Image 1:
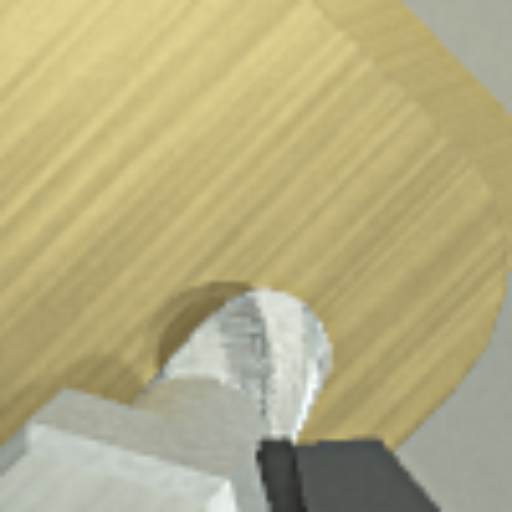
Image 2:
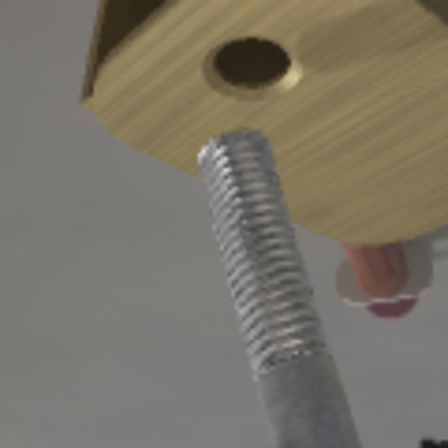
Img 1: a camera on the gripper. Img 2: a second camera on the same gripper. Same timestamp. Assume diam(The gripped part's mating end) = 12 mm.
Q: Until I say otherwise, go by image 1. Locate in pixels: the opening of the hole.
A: [222, 362]
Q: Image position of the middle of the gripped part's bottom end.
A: [265, 352]
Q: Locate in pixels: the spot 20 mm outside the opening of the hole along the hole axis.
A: [242, 422]
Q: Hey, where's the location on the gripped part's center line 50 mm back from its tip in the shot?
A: [162, 503]
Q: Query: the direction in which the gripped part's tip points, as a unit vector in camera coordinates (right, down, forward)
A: [0.08, -0.12, 0.99]
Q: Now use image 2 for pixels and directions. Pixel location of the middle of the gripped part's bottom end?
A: [233, 149]
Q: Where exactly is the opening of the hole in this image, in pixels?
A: [251, 69]
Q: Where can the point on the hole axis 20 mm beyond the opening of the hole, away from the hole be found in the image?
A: [248, 170]
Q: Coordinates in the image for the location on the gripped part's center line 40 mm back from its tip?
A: [298, 384]
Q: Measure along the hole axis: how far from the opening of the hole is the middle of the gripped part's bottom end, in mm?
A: 13 mm
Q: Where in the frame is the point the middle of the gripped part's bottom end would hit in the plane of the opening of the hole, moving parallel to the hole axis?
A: [236, 87]
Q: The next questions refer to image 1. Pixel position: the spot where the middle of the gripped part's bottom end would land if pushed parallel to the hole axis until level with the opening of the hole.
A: [251, 318]
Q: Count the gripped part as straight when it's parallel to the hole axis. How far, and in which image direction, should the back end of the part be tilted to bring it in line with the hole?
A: 12° to the right
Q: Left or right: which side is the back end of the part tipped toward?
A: Left
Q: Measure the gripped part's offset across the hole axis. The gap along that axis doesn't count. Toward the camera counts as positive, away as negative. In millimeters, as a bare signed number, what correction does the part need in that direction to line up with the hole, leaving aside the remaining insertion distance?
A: -3
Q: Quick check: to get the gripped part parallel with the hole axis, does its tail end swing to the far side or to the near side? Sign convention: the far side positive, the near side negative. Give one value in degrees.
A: +8
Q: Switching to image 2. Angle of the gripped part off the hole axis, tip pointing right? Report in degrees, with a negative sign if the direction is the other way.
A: -14
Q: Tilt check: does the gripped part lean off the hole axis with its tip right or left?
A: left
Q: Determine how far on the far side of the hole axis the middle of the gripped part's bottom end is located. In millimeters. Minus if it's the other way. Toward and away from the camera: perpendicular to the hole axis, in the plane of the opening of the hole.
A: +5
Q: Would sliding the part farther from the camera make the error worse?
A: Yes
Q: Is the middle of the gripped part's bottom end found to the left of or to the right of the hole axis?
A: left
